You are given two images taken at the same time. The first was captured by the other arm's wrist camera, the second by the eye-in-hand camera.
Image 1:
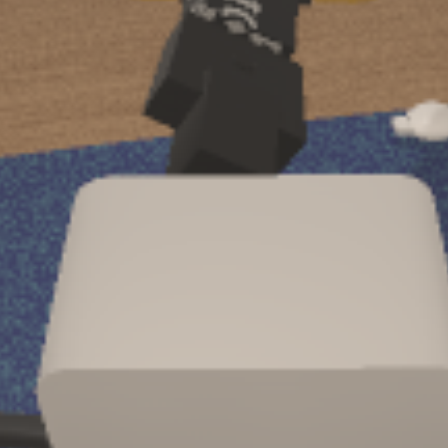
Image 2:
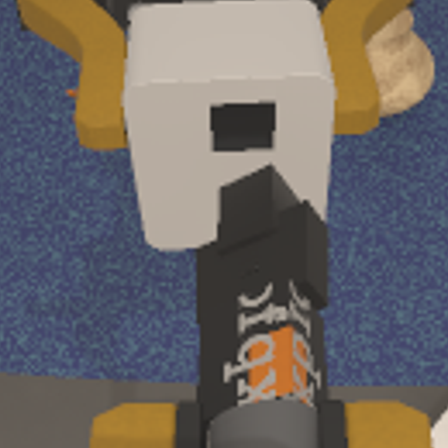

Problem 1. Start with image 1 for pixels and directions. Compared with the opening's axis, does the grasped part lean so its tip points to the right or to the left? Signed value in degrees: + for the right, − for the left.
-3

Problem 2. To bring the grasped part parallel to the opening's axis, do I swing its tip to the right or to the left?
right

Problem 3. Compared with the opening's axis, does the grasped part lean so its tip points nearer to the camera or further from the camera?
further

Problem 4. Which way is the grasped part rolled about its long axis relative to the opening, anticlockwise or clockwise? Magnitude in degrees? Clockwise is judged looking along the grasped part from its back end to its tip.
31 deg anticlockwise

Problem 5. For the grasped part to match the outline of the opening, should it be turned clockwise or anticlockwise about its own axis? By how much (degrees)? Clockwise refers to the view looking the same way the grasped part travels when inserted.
31 deg clockwise

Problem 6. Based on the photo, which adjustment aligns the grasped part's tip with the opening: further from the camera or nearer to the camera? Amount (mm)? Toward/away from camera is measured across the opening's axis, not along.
1.8 mm nearer

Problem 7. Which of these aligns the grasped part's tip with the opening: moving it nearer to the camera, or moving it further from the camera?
nearer

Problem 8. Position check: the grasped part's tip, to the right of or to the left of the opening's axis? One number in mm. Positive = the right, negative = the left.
-1.5

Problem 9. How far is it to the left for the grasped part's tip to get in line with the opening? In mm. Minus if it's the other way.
-1.5
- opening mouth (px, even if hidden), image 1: (233, 255)
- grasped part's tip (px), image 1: (217, 188)
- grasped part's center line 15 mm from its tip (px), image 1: (231, 73)
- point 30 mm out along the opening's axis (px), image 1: (239, 40)
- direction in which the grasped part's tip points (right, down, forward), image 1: [-0.06, 0.72, -0.69]
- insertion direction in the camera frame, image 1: [0.00, 0.65, -0.76]
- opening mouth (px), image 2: (242, 127)
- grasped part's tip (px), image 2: (261, 193)
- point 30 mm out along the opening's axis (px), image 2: (258, 334)
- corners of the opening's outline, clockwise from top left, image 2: (209, 104), (275, 101), (274, 149), (212, 152)
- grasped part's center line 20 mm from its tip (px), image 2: (262, 329)
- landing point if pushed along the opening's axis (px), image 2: (255, 137)
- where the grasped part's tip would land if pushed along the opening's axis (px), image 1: (213, 272)

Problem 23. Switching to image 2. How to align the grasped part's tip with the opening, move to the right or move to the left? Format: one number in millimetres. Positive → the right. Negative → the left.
-1.5

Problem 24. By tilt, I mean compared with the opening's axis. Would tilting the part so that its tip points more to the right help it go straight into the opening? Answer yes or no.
no

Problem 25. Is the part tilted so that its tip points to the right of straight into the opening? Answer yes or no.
yes

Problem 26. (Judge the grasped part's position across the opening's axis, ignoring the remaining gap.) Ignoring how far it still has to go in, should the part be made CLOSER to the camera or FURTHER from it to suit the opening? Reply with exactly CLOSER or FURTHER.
CLOSER

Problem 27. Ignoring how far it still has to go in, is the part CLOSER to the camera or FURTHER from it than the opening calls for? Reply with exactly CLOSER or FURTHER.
FURTHER
